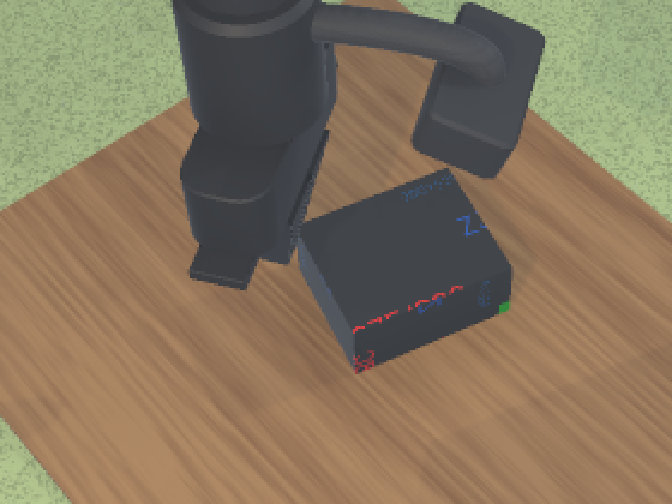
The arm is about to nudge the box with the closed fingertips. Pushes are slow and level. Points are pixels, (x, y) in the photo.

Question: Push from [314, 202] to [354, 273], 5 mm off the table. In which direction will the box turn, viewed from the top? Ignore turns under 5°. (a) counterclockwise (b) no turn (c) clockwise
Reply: a
